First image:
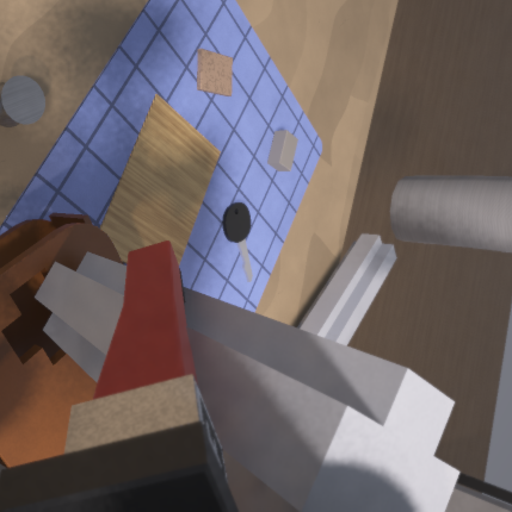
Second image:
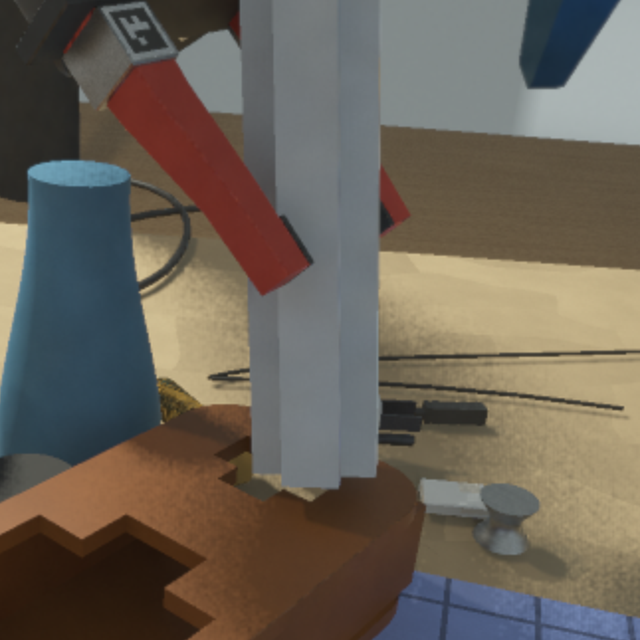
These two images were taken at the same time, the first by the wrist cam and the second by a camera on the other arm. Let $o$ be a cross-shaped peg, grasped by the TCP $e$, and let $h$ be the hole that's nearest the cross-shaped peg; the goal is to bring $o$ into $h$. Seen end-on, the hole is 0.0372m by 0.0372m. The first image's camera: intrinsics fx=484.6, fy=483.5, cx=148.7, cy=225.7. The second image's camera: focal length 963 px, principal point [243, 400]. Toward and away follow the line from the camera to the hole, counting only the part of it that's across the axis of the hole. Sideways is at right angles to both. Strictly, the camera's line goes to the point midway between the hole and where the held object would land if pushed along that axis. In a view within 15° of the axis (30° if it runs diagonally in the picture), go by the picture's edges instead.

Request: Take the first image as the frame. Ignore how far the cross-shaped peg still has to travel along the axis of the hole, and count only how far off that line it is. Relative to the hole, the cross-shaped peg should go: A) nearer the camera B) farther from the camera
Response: A

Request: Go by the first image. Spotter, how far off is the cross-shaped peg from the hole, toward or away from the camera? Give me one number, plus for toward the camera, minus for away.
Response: -8 mm

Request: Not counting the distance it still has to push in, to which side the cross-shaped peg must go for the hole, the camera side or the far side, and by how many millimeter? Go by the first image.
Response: To the camera side, 8 mm.

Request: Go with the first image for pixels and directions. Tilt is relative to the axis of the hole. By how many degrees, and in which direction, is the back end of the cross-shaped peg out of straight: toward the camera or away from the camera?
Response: 11.7°, toward the camera

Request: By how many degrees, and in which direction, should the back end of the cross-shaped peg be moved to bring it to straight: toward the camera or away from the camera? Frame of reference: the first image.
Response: 11.7°, away from the camera

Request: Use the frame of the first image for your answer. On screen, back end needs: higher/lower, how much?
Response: Higher, 6.5°

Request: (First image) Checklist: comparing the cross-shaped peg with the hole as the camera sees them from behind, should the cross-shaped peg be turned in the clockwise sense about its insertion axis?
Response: Yes

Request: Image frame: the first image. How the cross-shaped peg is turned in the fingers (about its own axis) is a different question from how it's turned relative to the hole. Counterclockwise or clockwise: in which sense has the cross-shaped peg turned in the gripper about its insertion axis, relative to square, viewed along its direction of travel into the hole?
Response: Counterclockwise

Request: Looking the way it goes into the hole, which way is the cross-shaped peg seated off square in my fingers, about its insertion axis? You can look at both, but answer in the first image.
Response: Counterclockwise

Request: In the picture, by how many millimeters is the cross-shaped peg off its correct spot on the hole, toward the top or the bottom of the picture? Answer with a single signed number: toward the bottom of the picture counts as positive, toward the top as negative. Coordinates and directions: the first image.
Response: -11 mm

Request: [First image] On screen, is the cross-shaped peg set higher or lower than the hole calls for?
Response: higher

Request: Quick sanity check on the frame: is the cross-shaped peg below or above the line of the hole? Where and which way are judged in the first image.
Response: Above
